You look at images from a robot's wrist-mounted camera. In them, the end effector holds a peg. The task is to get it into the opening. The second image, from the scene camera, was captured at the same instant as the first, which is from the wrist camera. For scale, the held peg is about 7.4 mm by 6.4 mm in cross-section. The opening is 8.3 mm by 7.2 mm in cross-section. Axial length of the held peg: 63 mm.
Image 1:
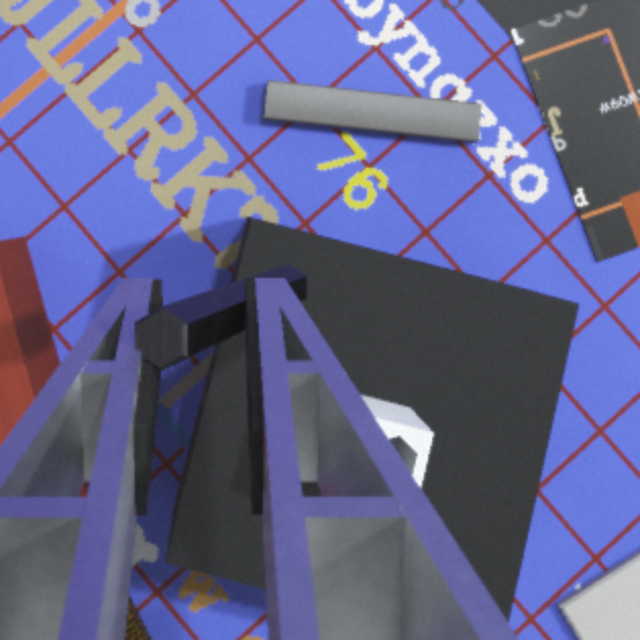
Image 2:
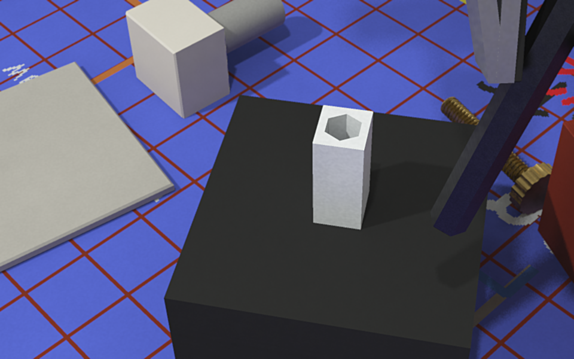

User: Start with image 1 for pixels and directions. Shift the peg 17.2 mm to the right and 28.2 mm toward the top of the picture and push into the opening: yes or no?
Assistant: No. That move goes the wrong way. Tilt the peg's tail end 17° to the right, pivoting on its tip. Twist it 14° clockwise, as seen from its tail end. Move the peg 17.2 mm to the right and 28.2 mm toward the bottom of the picture. Then slide it straight in.
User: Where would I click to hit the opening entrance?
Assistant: (394, 460)
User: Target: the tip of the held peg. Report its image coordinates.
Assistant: (288, 286)
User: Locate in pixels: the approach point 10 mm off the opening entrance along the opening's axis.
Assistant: (403, 473)
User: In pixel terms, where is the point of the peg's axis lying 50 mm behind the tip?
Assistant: (194, 325)
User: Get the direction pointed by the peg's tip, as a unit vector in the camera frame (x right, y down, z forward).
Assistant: [0.29, 0.07, 0.95]
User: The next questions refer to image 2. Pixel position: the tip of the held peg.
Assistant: (446, 223)
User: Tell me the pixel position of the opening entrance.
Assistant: (343, 127)
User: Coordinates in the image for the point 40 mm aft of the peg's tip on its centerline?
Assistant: (540, 57)
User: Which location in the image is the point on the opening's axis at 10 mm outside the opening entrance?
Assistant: (344, 90)
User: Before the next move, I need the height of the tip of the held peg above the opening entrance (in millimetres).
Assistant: 1.0 mm
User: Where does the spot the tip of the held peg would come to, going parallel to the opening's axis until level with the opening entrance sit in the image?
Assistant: (446, 226)
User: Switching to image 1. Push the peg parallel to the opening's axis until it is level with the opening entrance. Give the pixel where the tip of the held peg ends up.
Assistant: (288, 285)
